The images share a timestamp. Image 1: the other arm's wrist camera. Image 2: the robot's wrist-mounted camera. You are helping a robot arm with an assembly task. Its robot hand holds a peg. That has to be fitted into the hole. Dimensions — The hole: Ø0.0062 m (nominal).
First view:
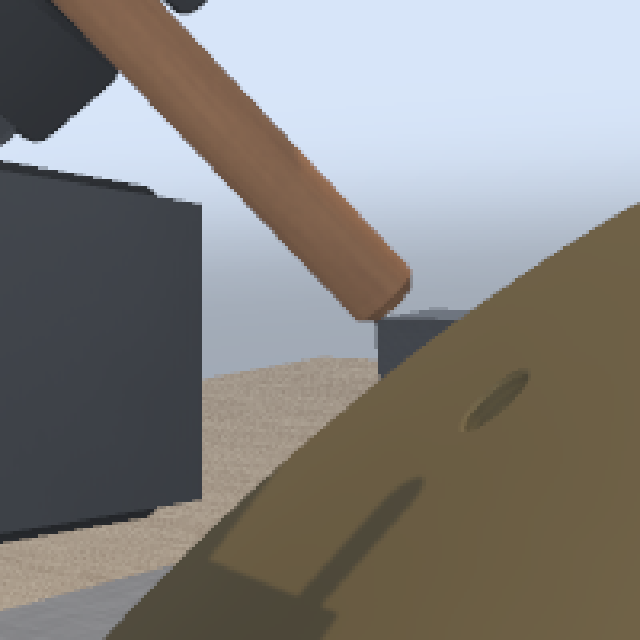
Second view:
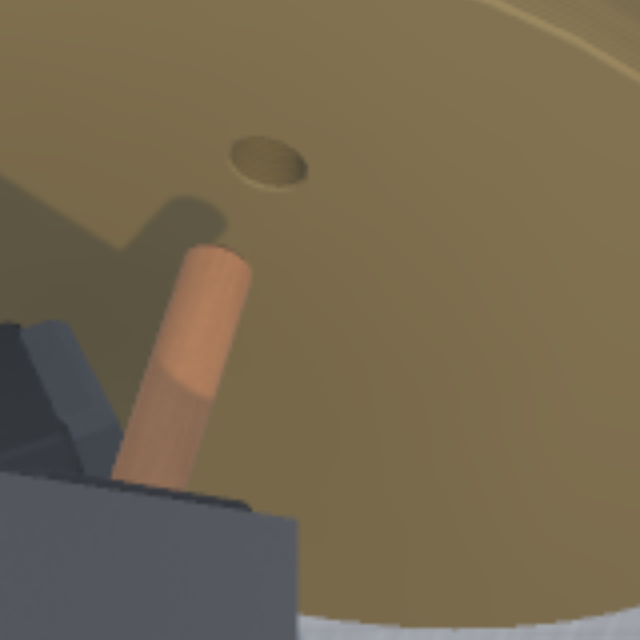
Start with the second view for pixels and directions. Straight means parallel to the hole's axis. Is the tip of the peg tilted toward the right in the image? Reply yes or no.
yes

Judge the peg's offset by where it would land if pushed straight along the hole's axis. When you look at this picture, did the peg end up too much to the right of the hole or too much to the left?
left

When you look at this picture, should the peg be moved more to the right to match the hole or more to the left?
right

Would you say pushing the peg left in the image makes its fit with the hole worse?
Yes
